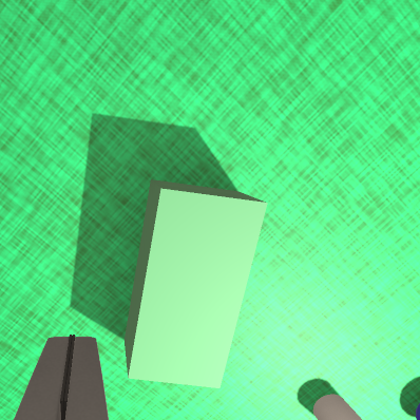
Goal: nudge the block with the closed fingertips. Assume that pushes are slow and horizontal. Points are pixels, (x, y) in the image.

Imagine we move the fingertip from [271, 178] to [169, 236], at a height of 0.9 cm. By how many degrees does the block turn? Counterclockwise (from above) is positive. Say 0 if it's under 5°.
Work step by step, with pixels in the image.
In the image, it goes mostly left.
The center of mass is at [184, 282]. Projected to the push's height, it's at [180, 274].
The push's line passes above the center of mass.
Pushing left, above the center of mass, turns it counterclockwise.
Answer: 39
